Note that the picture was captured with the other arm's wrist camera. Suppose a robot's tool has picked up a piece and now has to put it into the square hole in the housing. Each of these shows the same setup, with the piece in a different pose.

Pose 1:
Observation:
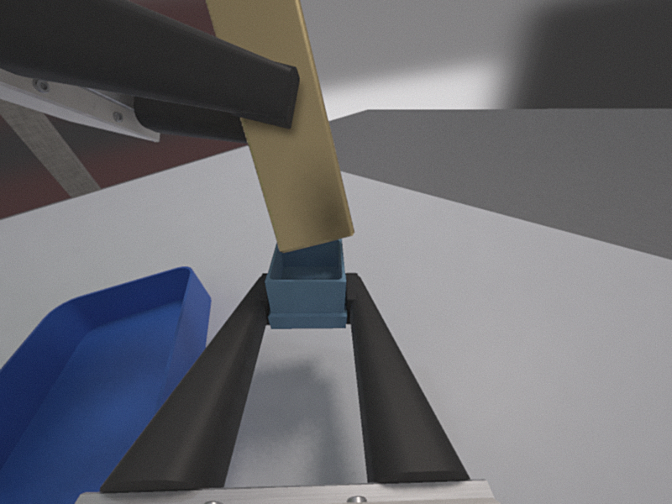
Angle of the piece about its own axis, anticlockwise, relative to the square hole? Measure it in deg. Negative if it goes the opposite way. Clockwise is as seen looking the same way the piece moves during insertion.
0
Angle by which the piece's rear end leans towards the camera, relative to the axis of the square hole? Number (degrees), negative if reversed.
-28
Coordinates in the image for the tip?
(320, 239)
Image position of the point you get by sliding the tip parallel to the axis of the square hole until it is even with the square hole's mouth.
(320, 257)
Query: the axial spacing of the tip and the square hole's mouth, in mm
11 mm

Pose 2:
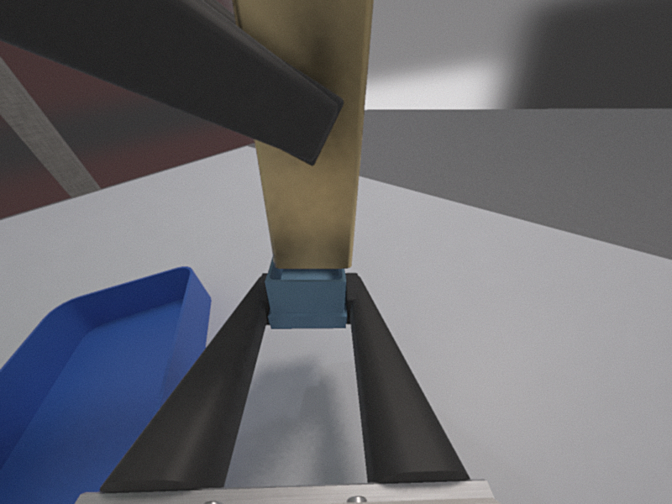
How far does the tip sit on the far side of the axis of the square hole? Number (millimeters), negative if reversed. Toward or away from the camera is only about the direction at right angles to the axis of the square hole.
-4
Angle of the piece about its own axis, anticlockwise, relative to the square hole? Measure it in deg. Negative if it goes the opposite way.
0
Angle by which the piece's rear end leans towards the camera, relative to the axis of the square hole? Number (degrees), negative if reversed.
-1
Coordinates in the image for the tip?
(314, 248)
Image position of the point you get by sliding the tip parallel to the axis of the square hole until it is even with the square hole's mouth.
(315, 261)
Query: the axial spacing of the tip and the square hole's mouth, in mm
8 mm

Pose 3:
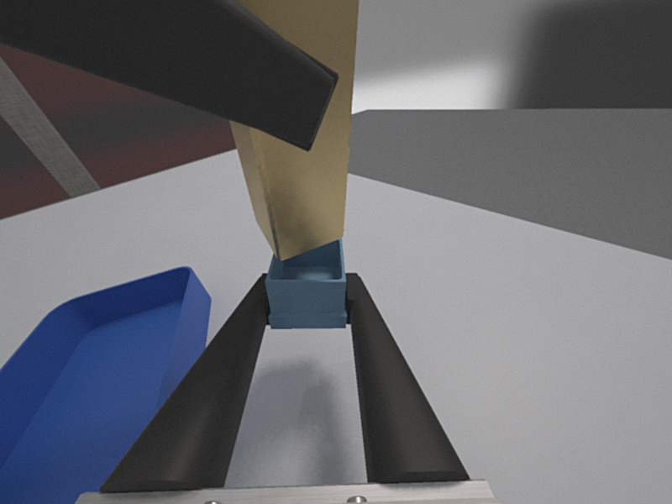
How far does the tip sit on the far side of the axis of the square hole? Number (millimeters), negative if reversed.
6
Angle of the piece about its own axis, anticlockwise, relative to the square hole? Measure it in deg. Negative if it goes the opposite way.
29
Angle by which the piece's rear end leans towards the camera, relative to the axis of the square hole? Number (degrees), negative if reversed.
9
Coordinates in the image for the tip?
(298, 229)
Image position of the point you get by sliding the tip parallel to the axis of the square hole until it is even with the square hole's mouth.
(300, 251)
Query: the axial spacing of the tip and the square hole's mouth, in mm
14 mm

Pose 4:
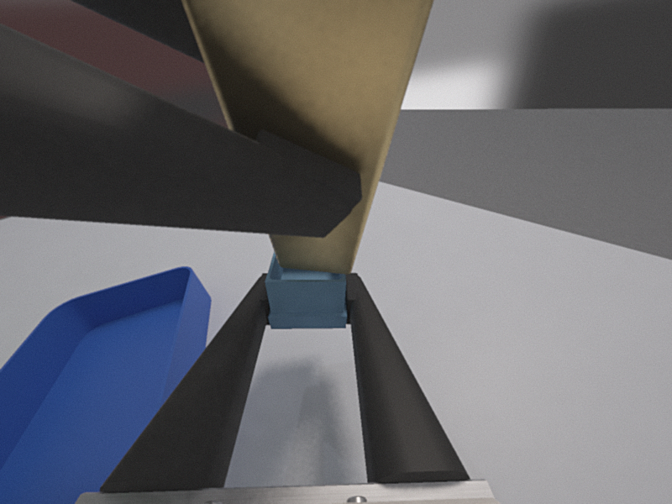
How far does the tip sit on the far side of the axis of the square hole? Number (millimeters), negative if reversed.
-1
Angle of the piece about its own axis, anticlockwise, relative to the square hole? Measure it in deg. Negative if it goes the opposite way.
-6
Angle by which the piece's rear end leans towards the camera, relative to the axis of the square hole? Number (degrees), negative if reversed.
26
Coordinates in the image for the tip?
(319, 240)
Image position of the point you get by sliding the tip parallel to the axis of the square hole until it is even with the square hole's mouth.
(319, 257)
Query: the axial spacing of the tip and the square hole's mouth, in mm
11 mm

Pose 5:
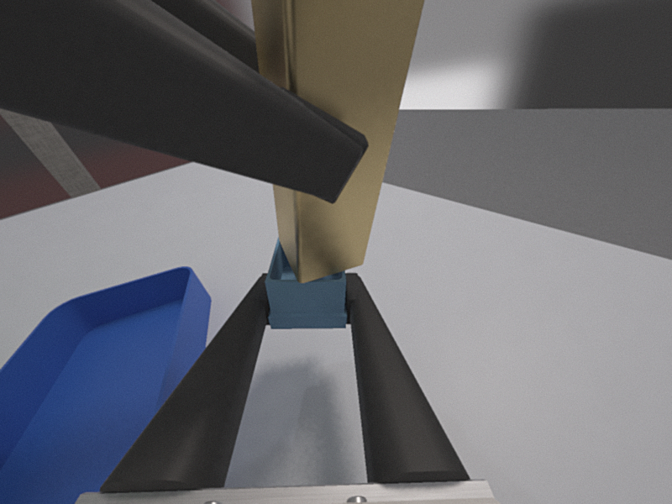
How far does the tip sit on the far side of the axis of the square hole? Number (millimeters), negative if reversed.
-1
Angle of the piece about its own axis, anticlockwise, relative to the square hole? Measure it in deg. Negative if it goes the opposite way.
23
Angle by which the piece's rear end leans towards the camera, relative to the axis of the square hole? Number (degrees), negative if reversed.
8
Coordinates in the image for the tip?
(319, 251)
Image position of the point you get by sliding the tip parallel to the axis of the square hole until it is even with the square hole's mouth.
(319, 257)
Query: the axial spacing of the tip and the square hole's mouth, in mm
4 mm

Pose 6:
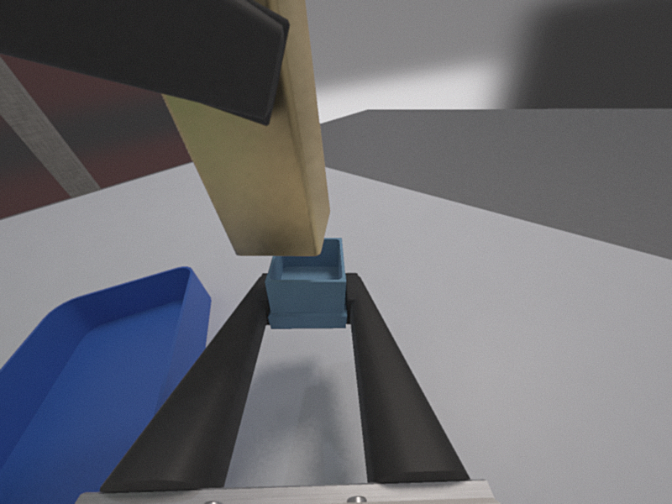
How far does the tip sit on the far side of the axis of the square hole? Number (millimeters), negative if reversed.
-9
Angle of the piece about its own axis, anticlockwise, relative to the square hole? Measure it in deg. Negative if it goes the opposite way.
-8
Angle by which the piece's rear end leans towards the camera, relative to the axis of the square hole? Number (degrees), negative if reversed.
2
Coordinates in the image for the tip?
(287, 232)
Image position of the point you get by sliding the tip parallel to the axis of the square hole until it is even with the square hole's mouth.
(291, 270)
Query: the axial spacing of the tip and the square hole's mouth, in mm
22 mm

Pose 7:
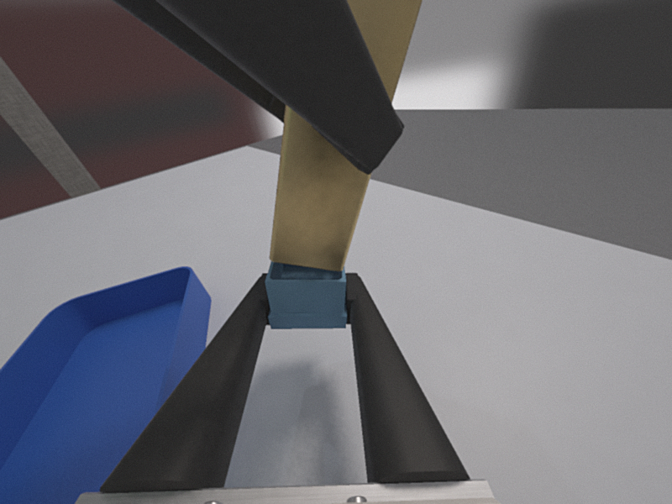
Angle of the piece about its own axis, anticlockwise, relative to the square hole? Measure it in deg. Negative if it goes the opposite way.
2
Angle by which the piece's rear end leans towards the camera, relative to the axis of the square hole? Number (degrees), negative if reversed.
-5
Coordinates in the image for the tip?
(307, 249)
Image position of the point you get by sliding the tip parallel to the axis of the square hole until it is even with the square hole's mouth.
(307, 257)
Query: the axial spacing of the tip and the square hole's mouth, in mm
5 mm
